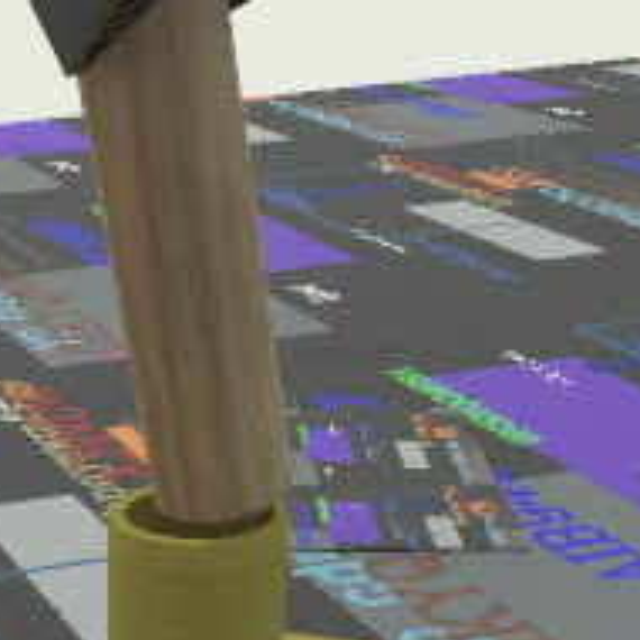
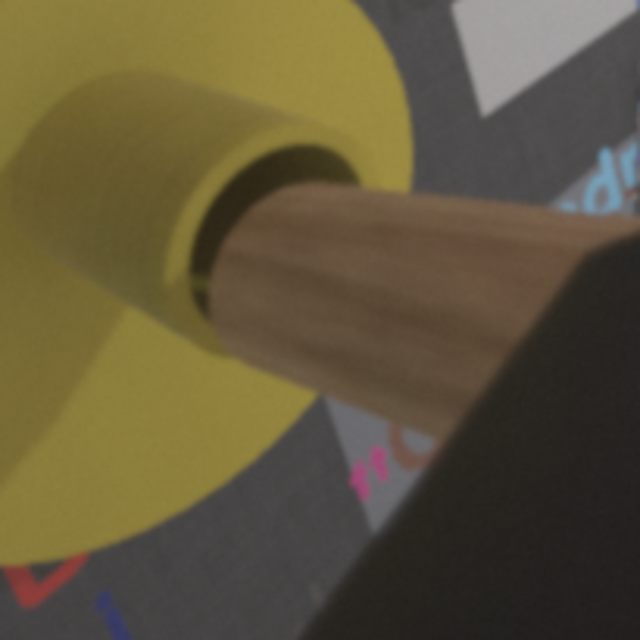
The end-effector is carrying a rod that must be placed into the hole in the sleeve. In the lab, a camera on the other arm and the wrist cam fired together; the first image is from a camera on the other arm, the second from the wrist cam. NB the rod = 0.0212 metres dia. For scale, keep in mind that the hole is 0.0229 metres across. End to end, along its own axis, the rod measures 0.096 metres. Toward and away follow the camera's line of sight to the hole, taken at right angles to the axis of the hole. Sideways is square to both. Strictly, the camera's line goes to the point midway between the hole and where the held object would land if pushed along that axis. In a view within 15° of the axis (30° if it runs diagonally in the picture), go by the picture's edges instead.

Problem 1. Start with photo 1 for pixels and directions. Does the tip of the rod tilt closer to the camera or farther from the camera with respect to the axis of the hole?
farther

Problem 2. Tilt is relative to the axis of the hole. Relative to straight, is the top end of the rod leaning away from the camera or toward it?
It leans 6 degrees toward the camera.

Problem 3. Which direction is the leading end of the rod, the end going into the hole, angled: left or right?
right

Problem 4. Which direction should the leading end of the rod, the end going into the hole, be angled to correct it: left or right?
left
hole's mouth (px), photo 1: [198, 512]
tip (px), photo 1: [224, 499]
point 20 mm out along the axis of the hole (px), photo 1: [203, 385]
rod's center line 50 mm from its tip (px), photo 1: [173, 179]
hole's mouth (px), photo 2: [283, 238]
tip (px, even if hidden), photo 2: [293, 273]
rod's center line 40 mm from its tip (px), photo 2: [481, 318]
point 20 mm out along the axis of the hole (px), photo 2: [381, 283]
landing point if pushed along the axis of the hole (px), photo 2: [285, 269]
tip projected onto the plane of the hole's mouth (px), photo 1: [224, 510]
